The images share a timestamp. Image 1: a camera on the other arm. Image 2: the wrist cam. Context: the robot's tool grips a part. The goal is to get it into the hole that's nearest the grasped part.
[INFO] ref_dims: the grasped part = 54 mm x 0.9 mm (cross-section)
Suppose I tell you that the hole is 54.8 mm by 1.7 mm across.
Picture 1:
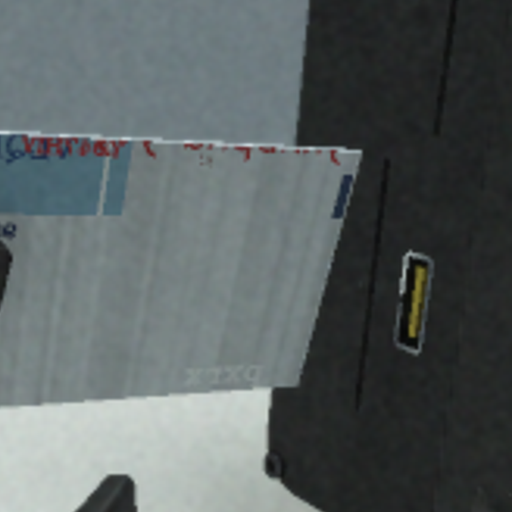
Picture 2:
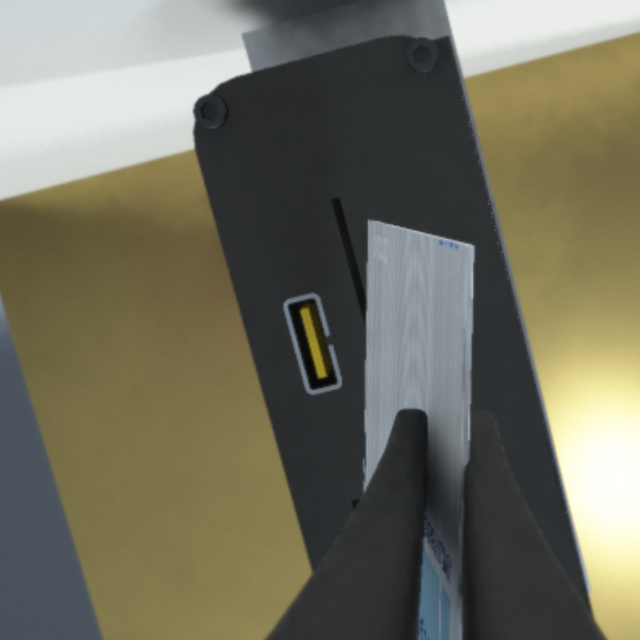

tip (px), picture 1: (327, 275)
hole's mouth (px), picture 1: (371, 288)
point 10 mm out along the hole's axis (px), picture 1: (336, 292)
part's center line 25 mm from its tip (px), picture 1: (212, 277)
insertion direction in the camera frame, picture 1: [0.76, -0.11, 0.64]
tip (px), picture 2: (367, 362)
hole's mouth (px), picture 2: (370, 330)
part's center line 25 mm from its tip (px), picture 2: (386, 388)
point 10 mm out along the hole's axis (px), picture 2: (364, 339)
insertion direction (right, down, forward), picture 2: [0.04, -0.11, 0.99]
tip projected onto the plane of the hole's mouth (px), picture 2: (374, 348)
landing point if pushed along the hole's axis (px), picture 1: (373, 270)
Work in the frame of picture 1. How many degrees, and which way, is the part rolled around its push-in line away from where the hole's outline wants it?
15.8° clockwise.
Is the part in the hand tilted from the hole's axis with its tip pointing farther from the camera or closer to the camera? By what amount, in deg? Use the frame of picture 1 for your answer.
12.3° closer
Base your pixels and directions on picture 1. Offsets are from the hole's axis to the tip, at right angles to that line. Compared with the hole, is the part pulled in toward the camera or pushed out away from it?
Pulled in
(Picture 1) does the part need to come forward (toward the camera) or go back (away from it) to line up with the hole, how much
back, 1.3 mm
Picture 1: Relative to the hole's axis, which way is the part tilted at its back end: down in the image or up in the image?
up
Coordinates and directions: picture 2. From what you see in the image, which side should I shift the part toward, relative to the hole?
The left
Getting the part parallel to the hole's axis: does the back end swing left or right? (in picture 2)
left
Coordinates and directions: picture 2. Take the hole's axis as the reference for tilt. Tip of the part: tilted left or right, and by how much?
Left by 12.8°
